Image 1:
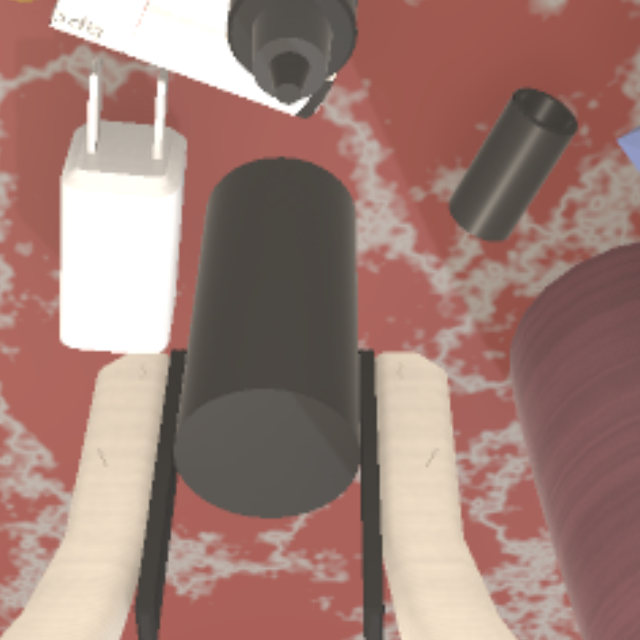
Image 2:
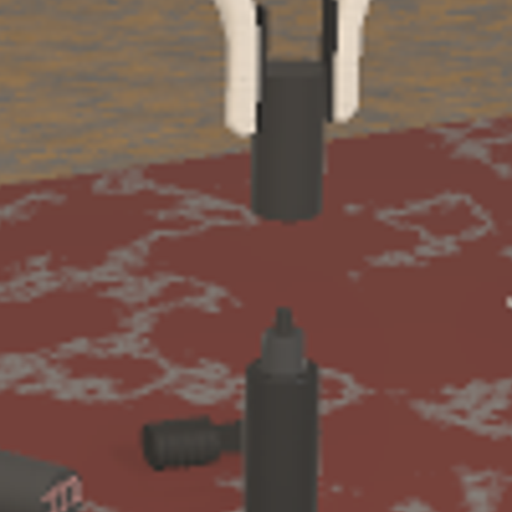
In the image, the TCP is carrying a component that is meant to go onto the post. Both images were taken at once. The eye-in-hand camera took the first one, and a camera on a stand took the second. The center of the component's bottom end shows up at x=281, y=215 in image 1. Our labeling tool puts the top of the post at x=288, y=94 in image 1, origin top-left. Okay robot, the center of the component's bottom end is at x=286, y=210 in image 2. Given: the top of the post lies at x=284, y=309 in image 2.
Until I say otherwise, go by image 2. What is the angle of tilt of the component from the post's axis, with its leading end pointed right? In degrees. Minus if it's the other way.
0

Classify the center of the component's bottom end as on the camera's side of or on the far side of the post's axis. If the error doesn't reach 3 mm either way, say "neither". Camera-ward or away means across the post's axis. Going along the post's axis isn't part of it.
neither
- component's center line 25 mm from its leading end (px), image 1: x=269, y=414
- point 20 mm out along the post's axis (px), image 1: x=281, y=208
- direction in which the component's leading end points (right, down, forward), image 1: [0.01, -0.52, 0.86]
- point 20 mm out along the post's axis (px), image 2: x=286, y=214
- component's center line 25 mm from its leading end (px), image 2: x=288, y=88
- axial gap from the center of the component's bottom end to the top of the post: 20.9 mm
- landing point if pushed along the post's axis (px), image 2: x=284, y=309
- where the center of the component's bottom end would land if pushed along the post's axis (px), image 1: x=288, y=95
